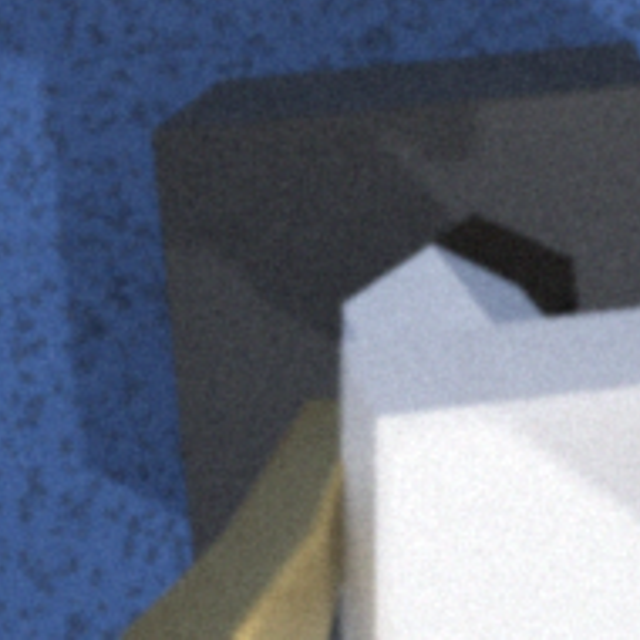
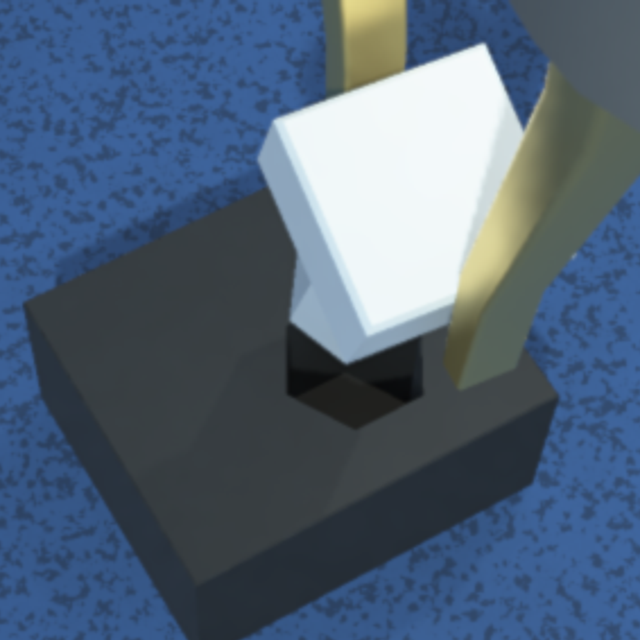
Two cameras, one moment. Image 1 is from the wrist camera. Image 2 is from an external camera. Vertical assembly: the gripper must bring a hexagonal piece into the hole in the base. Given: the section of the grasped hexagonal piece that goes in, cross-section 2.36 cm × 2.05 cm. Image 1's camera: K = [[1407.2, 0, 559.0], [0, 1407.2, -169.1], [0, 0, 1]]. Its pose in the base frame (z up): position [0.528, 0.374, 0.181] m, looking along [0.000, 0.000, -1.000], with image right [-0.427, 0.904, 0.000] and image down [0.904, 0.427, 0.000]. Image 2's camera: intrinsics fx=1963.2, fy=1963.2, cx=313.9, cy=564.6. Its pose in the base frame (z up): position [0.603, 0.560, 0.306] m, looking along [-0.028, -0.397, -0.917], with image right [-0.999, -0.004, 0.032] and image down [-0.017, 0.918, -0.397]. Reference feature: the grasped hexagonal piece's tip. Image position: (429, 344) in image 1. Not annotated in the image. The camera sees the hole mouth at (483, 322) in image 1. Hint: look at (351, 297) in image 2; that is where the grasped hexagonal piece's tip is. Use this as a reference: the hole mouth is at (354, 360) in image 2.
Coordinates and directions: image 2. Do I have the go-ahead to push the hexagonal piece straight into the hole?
No. Tilt the hexagonal piece's tail end 9 degrees left and 15 degrees away from the camera, pivoting on its tip. Roll it 6 degrees counterclockwise, as seen from its tail end. Move the hexagonal piece 0.15 cm right and 0.56 cm towards the camera. Then guide it straight in.
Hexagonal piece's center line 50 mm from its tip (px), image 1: (558, 554)
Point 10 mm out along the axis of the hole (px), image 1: (478, 352)
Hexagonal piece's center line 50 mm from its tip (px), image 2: (413, 206)
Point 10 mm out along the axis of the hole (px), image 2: (357, 331)
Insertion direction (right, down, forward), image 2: [-0.03, 0.40, 0.92]
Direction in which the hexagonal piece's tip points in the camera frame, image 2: [-0.16, 0.13, 0.98]
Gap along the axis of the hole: 1.15 cm
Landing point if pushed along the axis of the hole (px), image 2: (348, 331)
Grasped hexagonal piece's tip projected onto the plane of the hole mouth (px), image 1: (438, 310)

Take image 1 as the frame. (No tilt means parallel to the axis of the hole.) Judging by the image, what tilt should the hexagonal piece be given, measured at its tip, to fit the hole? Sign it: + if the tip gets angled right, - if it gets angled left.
17°

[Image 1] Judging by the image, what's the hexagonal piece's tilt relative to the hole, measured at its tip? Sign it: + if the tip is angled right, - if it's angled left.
-17°
